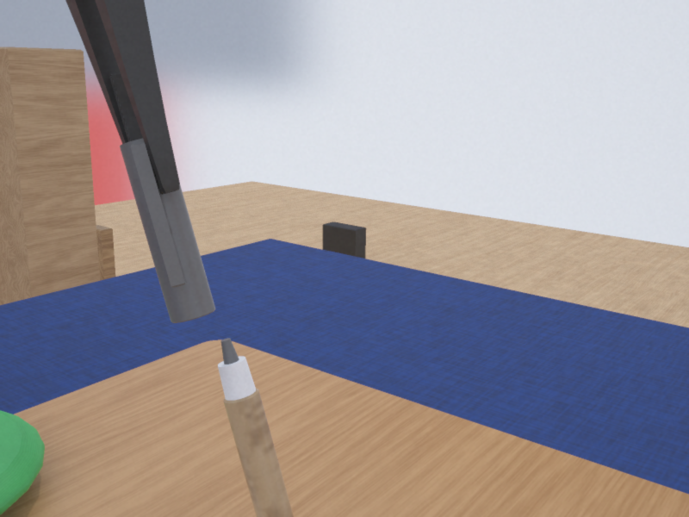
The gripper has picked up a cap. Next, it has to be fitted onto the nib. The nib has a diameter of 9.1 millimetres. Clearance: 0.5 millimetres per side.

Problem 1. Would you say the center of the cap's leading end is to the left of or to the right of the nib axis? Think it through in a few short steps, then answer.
Leading end at [193, 315], nib at [225, 339]
Gap along the axis ≈ 9.5 mm
Pushed straight on, it lands at [202, 348]
Its miss has a component of 24.1 px to the left
Scale that way ≈ 3.61 px/mm
Offset = 24.1 / 3.61 = 6.7 mm
Answer: Left
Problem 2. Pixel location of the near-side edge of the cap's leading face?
[194, 319]
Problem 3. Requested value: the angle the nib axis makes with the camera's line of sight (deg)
78°
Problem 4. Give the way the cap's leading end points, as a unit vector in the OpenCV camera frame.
[0.25, 0.96, 0.13]
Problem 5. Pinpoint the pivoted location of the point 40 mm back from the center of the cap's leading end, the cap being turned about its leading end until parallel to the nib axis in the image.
[153, 175]
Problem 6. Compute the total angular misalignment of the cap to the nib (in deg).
1°
